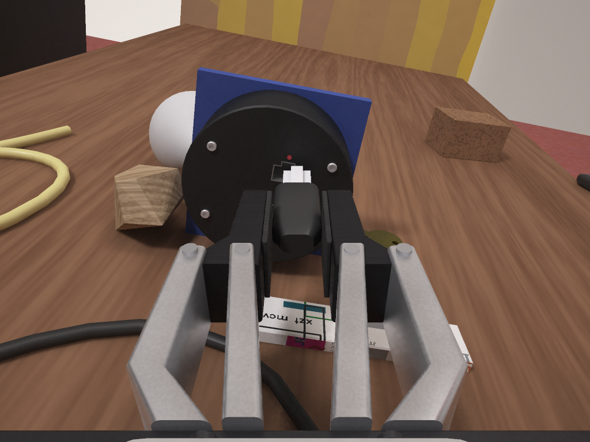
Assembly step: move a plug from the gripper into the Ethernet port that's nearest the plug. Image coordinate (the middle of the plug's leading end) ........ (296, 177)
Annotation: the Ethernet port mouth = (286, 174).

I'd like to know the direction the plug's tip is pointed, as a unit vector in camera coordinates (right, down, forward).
[0.00, -0.55, 0.83]
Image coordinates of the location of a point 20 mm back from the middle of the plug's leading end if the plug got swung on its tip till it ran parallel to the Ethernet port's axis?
(295, 196)
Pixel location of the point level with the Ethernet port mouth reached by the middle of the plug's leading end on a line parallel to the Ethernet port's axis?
(297, 172)
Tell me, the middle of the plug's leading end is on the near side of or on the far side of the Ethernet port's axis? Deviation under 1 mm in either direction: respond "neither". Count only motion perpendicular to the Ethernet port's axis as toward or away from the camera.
near side
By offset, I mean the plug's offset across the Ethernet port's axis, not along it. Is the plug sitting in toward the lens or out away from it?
in
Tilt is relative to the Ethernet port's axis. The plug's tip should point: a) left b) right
b
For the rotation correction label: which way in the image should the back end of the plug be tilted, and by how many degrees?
Left, 3°
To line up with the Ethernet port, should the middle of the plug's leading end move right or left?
left
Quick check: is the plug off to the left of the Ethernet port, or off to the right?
It's off to the right.
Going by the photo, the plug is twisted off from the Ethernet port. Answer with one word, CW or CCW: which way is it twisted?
CCW
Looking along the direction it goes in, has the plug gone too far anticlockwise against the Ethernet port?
Yes
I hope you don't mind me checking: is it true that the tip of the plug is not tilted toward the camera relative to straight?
No
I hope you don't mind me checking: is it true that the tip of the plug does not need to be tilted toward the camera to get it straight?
Yes
